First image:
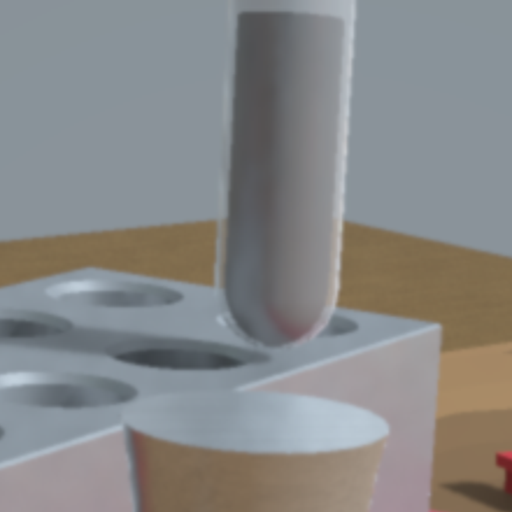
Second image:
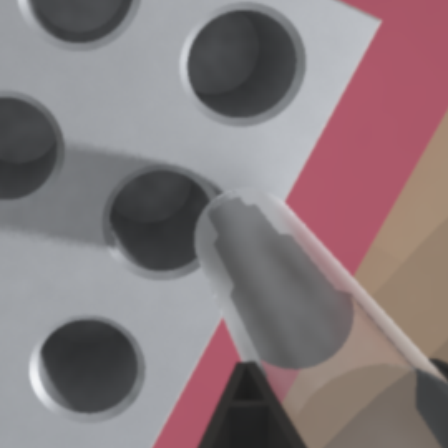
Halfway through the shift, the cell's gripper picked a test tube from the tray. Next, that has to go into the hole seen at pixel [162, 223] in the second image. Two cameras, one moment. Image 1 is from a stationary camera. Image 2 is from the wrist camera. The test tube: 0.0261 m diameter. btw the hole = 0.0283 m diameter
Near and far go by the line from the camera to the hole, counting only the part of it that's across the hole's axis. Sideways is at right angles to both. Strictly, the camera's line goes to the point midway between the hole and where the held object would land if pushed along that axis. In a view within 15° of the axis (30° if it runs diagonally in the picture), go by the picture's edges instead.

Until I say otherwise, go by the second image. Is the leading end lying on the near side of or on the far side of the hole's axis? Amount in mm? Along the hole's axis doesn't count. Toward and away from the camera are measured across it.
Far side, 9.1 mm
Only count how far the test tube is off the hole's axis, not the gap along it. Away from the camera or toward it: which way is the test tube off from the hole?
away
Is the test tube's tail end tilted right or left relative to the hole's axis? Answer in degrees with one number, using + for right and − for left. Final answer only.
0
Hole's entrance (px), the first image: [179, 353]
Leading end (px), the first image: [273, 347]
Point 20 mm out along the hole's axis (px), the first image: [184, 261]
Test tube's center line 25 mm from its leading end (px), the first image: [279, 230]
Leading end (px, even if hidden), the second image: [238, 227]
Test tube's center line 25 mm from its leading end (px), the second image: [255, 253]
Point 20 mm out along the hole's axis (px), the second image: [168, 243]
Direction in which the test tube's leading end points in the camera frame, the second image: [0.06, -0.21, 0.98]
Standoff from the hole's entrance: 2.9 mm
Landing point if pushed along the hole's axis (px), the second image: [237, 224]
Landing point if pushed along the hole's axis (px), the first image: [272, 360]
